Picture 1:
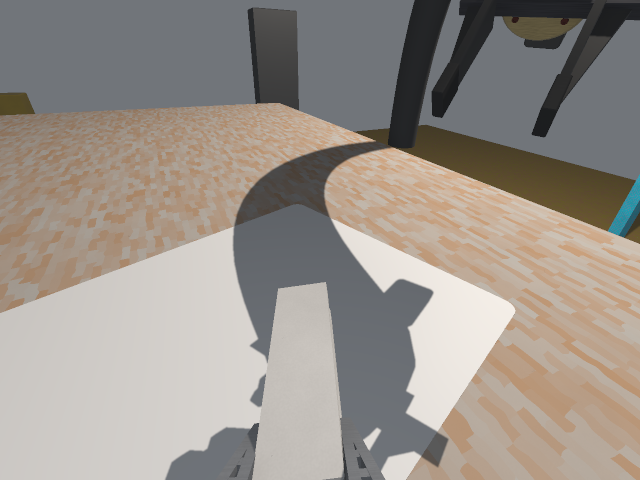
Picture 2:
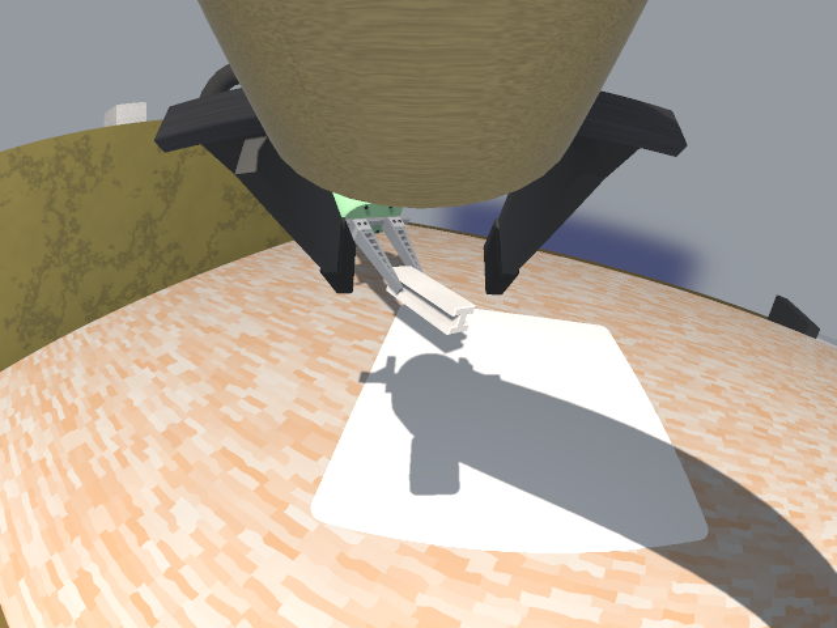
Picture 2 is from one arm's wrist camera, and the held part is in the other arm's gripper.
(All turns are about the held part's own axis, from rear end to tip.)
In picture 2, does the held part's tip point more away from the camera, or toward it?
toward
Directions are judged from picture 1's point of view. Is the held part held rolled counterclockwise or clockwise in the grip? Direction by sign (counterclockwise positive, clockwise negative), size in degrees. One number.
6
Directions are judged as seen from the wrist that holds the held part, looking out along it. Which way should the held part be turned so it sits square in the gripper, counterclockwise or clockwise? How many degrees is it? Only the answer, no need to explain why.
clockwise, 6 degrees
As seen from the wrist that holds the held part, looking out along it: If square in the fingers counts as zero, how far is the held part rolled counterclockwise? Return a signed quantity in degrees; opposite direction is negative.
6
